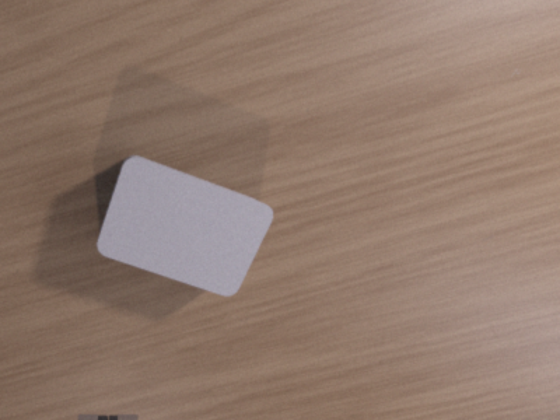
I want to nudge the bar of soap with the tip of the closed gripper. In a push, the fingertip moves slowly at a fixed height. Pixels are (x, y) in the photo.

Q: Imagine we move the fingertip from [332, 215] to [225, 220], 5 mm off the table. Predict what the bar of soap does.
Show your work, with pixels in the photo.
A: In the photo, it goes mostly left.
The center of mass is at [180, 226].
The push's line passes through the center of mass.
Pushing left, through the center of mass, slides it with almost no turn.
Answer: It slides along with almost no turn.
